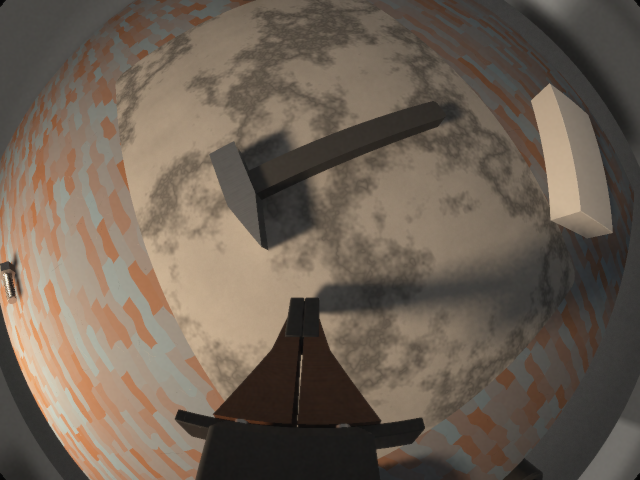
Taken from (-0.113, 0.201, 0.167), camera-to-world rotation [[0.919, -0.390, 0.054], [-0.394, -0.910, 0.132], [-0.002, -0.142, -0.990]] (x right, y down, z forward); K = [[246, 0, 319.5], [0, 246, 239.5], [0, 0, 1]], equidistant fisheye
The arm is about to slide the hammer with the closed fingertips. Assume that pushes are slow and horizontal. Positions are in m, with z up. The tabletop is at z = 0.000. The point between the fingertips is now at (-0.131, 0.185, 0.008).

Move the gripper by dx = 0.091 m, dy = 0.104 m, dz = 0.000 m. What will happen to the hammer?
It slides, and turns counterclockwise by about 15° (seen from above).

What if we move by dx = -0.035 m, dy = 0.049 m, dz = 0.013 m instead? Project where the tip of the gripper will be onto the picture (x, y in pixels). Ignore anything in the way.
(222, 257)
